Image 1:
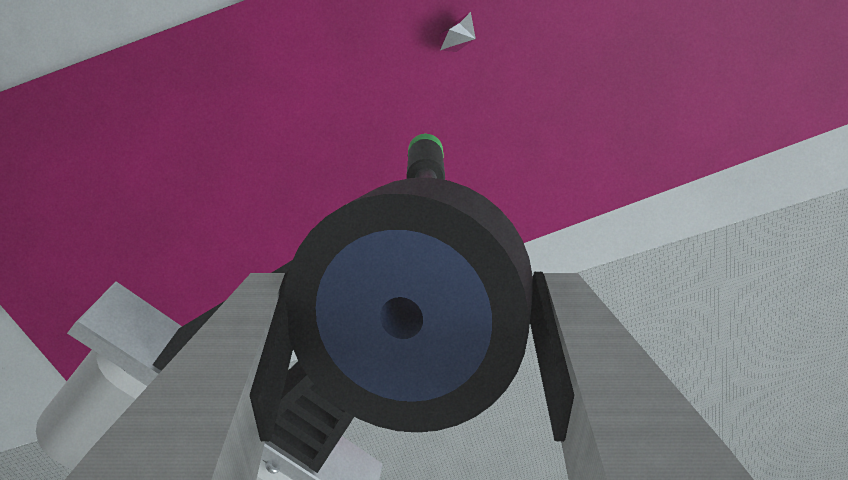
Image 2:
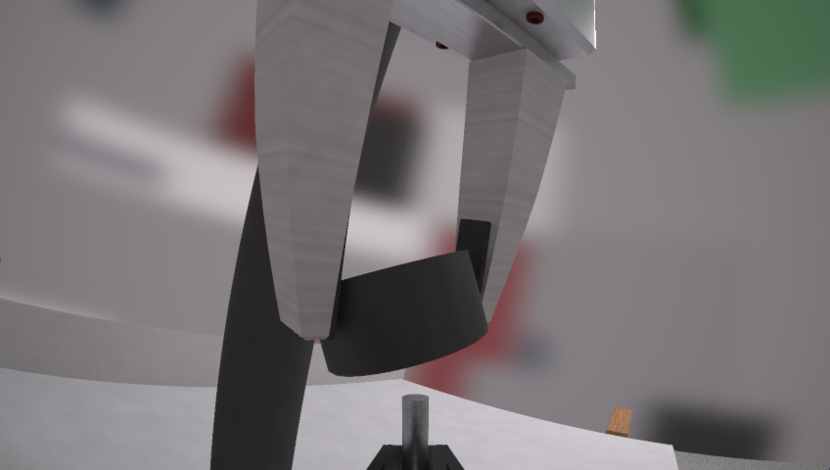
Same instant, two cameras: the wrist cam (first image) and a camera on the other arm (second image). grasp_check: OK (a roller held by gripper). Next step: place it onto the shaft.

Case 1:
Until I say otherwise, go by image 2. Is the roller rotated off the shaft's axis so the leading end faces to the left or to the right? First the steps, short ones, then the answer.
Leading end at (408, 351)
20 mm back along its center line: (388, 274)
If it were straight, that would be at (408, 272)
The difference has a component of 20.3 px to the left
At about 3.97 px/mm, that's 20.3 / 3.97 = 5.1 mm
Its back end leans asin(5.1 / 20) = 15° that way, so its leading end points to the right
So: right
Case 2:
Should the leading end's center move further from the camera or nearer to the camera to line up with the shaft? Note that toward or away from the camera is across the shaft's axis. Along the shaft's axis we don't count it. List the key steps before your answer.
Image 2: leading end at (408, 351), shaft at (415, 397)
Image 1: leading end at (426, 281), shaft at (426, 267)
Let g be the gap along the axis, d the offset away from image 2's camera, and s the offset to the right in image 2
s ≈ -1.6 mm
In image 2 it looks 11.8 mm out along the axis: 0.96 g + 0.27 d = 11.8
In image 1 it looks 2.9 mm out along the axis: 0.43 g - 0.67 d + 0.6 s = 2.9
Solving: g = 11.8 mm, d = 1.8 mm
So: nearer
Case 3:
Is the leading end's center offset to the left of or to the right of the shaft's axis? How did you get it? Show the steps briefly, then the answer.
Leading end at (408, 351), shaft at (415, 397)
Gap along the axis ≈ 11.8 mm
Pushed straight on, it lands at (408, 395)
Its miss has a component of 6.5 px to the left
Scale that way ≈ 3.96 px/mm
Offset = 6.5 / 3.96 = 1.6 mm
So: left
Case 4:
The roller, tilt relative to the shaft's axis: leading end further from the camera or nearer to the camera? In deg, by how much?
1° further
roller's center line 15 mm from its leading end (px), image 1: (409, 306)
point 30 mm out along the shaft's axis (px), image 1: (427, 341)
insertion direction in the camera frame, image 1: [0.00, -0.39, 0.92]
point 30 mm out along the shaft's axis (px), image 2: (415, 279)
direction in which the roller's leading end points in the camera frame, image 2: [0.26, 0.96, -0.12]
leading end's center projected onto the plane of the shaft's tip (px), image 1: (426, 257)
